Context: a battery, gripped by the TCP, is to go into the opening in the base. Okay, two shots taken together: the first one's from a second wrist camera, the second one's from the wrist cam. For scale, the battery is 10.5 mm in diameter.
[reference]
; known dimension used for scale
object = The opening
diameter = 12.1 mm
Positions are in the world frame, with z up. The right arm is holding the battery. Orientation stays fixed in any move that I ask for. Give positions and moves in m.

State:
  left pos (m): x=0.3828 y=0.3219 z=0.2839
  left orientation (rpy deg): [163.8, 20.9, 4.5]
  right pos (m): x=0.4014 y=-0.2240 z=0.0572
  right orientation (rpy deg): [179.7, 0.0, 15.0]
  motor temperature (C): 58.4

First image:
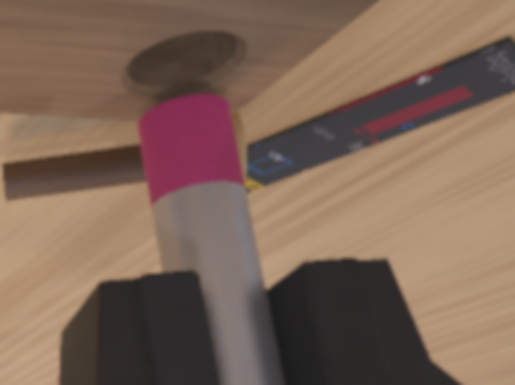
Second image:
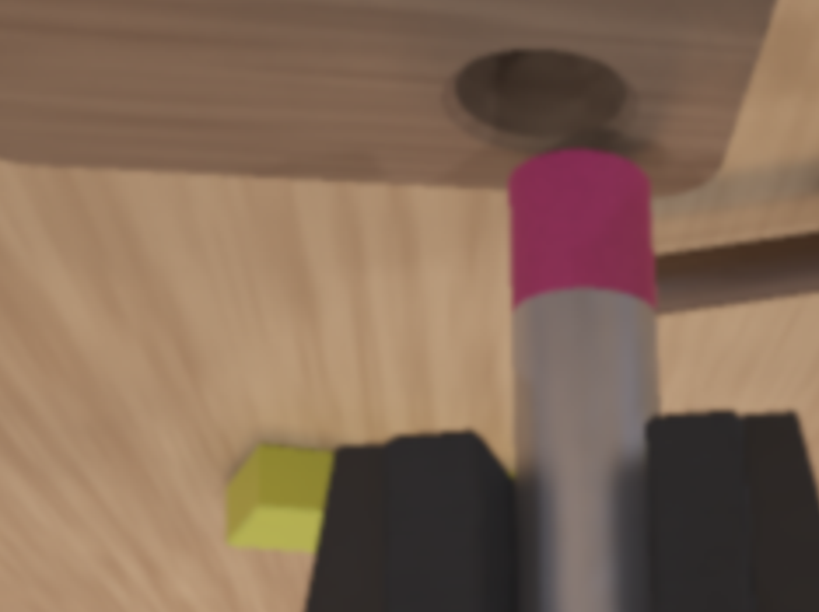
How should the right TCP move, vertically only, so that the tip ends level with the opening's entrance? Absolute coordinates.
x=0.4014 y=-0.2240 z=0.0543
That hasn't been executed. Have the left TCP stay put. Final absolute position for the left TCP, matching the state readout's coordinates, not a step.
x=0.3828 y=0.3219 z=0.2839
